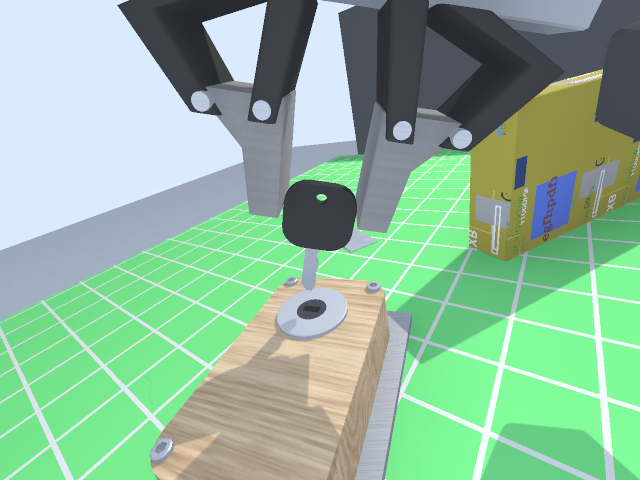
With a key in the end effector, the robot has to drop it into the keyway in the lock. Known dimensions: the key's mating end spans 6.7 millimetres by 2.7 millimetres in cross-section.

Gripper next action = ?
Swing the key's tail end 17° to the left and 10° away from the viewer, pivoting on its bottom. Roll it 18° clockwise, as seen from its tail end. Shift the key 1 mm to the left and 1 mm toward the viewer. Then guide it straight in.

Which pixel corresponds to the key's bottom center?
(309, 287)

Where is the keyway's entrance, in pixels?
(311, 308)

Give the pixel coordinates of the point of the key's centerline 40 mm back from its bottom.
(321, 198)

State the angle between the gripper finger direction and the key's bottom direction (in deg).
0°

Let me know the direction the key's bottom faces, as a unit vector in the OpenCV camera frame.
[-0.12, 0.84, 0.53]

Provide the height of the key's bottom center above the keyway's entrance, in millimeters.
10 mm

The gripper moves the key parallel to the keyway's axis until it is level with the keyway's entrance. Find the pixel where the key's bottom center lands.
(313, 306)

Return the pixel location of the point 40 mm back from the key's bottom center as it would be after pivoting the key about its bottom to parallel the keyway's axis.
(284, 194)

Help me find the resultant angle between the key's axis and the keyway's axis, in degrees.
20°
